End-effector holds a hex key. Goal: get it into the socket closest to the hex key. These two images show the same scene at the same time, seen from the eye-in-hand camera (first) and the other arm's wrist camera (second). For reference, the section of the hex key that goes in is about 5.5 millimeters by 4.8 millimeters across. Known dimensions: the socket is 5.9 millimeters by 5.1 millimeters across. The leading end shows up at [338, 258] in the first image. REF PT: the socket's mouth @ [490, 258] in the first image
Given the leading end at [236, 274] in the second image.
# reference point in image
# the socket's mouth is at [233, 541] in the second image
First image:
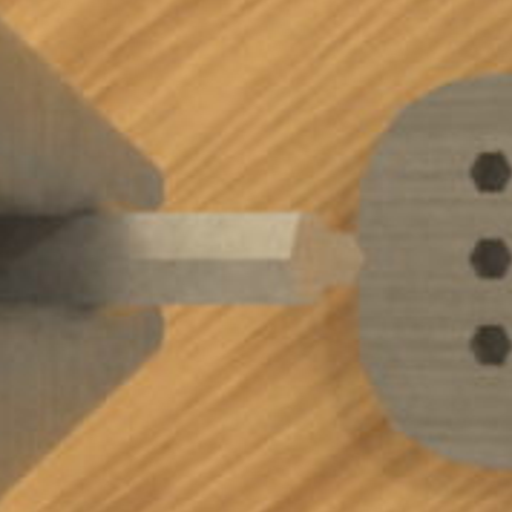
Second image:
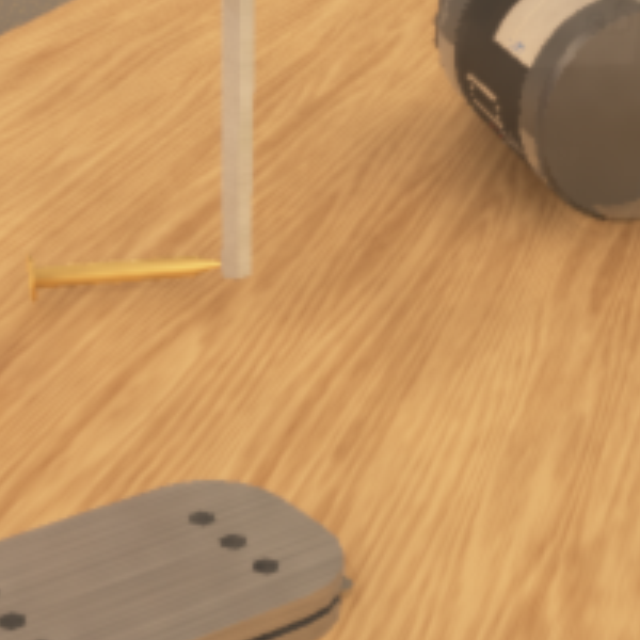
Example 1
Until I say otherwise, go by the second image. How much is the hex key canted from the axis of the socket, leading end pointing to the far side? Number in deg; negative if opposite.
0.0

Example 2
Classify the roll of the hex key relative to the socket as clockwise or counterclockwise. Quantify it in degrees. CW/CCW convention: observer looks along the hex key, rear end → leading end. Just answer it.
0.0°
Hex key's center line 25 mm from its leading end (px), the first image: [222, 258]
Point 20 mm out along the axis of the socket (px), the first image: [443, 258]
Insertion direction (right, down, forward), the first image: [0.29, 0.00, 0.96]
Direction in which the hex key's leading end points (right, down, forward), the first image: [0.29, 0.00, 0.96]
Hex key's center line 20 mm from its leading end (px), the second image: [237, 158]
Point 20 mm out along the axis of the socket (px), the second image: [234, 448]
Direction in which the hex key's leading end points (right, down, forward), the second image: [0.02, 0.84, 0.54]
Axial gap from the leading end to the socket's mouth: 53.3 mm
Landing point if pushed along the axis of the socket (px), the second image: [233, 541]
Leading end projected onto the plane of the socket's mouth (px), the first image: [490, 258]
